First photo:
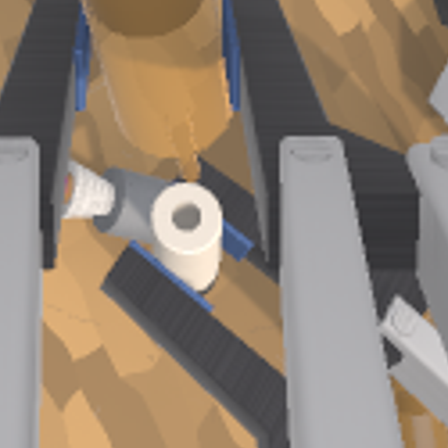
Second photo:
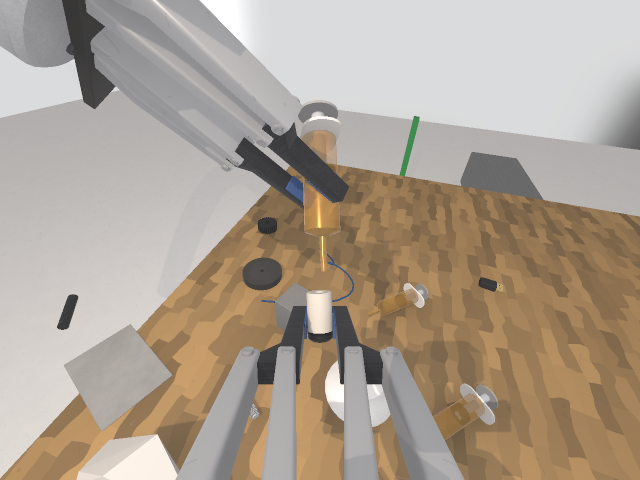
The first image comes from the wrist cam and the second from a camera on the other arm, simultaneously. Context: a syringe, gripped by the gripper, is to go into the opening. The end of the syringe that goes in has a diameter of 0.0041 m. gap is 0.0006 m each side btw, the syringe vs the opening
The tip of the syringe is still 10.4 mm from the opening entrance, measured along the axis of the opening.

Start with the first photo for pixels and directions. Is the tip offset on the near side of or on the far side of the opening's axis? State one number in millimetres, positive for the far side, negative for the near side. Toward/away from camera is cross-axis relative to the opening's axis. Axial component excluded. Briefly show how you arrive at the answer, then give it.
The first photo: tip at (190, 173), opening at (186, 216)
The second photo: tip at (324, 271), opening at (318, 291)
Let g be the gap along the axis, d the offset away from the first photo's camera, and s the offset to the right in the first photo
s ≈ 0.6 mm
In the first photo it looks 7.0 mm out along the axis: 0.38 g + 0.92 d = 7.0
In the second photo it looks 10.5 mm out along the axis: 0.99 g + 0.09 d - 0.14 s = 10.5
Solving: g = 10.4 mm, d = 3.3 mm
Answer: 3.3

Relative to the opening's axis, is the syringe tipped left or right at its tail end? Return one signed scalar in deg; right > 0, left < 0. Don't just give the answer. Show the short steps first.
Tip at (190, 173)
30 mm back along its center line: (167, 73)
If it were straight, that would be at (191, 88)
The difference has a component of 25.3 px left
At about 6.32 px/mm, that's 25.3 / 6.32 = 4.0 mm
Its tail end leans asin(4.0 / 30) = 8° that way, so its tip points right
Answer: -8

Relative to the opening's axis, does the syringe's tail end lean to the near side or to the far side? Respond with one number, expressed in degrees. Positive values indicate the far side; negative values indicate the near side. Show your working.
If it were straight, the syringe would be seen about 25° from end-on
It's seen about 31° from end-on
Its tail end leans 31 - 25 = 6° to the far side, so its tip points to the near side
Answer: 6
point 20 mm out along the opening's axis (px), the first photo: (187, 167)
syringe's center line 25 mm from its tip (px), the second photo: (322, 225)
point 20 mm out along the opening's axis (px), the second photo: (317, 253)
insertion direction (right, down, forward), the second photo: [0.04, 1.00, -0.02]
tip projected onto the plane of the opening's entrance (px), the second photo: (324, 291)
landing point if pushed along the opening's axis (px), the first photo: (190, 198)

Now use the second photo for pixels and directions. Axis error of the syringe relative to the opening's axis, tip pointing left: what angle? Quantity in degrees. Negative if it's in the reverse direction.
0
